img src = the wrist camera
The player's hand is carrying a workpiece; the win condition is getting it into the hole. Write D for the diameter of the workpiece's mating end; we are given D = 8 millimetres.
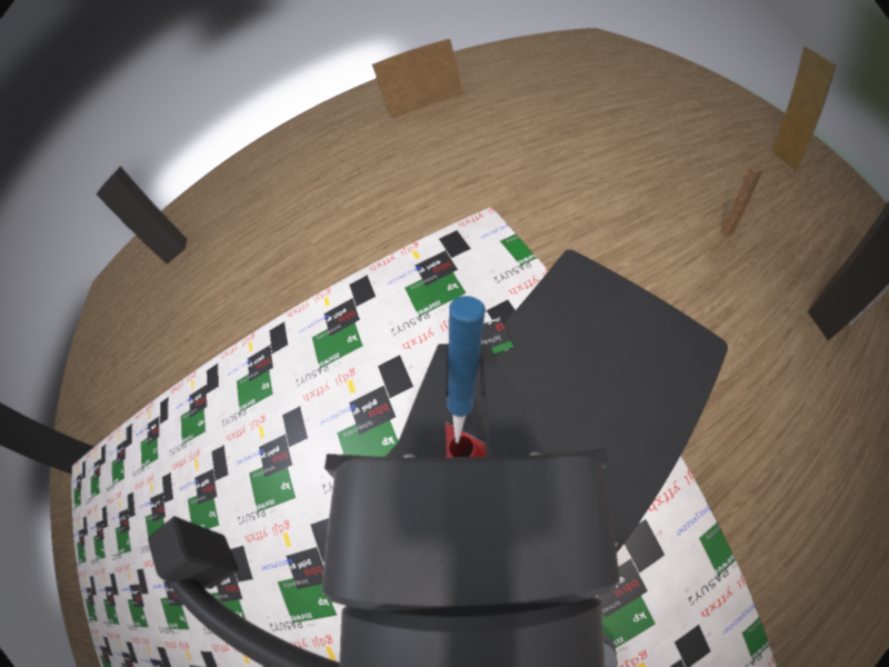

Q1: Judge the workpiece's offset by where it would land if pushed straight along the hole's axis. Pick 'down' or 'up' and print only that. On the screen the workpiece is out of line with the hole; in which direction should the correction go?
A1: down
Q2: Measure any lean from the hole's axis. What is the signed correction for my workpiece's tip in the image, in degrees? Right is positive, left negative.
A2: 12°
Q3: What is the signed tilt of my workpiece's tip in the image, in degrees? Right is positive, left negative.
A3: -12°
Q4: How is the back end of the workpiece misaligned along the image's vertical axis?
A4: Tilted up
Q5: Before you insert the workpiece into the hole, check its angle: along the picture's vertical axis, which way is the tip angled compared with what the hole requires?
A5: Down
